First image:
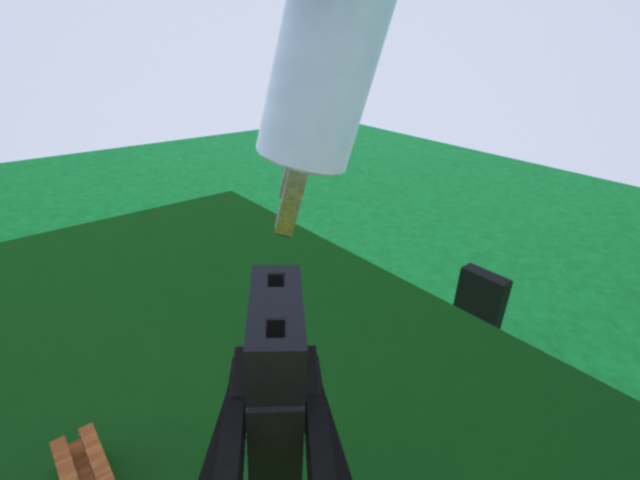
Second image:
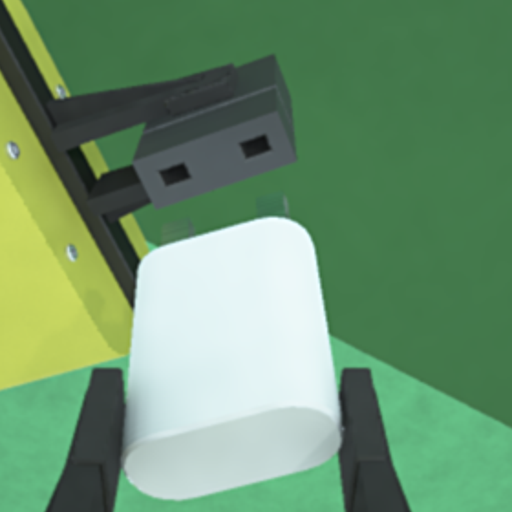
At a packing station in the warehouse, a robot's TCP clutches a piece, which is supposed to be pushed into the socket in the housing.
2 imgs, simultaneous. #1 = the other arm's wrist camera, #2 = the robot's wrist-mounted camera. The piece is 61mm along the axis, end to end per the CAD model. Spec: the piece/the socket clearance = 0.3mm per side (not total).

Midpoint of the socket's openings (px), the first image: (275, 301)
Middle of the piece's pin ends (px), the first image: (284, 211)
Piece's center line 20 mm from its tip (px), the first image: (304, 134)
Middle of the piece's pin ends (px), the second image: (225, 212)
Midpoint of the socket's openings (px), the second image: (214, 161)
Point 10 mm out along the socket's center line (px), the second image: (212, 179)
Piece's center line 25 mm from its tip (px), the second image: (227, 293)
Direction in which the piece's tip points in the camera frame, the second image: [-0.10, -0.60, 0.79]
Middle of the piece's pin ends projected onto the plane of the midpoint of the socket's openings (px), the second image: (229, 165)
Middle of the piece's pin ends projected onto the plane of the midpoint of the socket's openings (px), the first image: (283, 295)
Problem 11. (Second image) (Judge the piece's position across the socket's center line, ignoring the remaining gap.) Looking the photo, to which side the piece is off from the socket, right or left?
Right
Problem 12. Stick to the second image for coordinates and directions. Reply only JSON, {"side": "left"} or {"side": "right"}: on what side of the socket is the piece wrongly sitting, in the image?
{"side": "right"}
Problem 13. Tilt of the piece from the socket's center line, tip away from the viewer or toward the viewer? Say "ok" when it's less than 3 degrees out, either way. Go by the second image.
Toward
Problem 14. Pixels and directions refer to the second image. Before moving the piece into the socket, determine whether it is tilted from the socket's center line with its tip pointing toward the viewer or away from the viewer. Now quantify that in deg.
Toward, 11 degrees
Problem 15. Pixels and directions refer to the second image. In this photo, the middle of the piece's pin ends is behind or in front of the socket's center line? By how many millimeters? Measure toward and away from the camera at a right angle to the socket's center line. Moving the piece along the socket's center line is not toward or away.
Behind, 0.5 mm
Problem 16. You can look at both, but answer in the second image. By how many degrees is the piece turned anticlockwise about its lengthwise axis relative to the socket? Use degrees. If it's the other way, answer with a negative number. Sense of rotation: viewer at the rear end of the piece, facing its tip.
-3
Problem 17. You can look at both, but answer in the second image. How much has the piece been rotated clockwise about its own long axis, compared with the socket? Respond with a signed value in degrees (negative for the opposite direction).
3
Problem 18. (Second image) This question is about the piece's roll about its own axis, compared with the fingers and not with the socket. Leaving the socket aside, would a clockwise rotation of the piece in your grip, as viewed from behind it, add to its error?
No
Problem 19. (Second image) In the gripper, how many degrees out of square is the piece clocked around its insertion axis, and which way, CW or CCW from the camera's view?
20° CCW
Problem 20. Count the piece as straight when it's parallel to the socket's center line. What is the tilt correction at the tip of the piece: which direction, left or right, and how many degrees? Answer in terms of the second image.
Right, 5°
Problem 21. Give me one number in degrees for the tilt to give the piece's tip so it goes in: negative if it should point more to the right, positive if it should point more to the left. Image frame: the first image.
-12°
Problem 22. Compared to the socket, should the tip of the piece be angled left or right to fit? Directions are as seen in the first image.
Right.
